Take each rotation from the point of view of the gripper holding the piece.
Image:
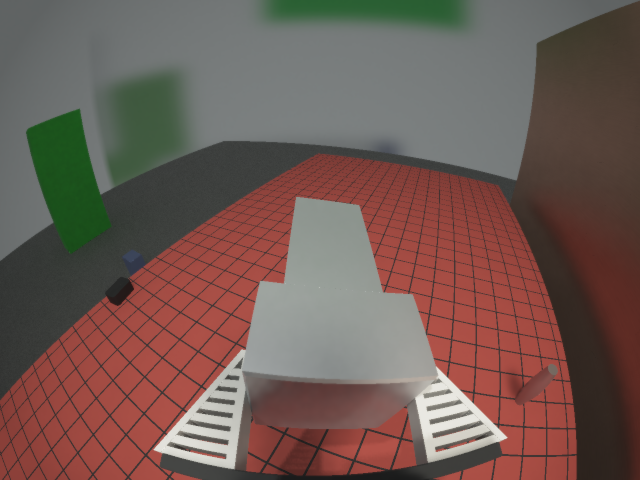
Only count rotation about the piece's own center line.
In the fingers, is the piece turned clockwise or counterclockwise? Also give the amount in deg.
Clockwise, 11 degrees
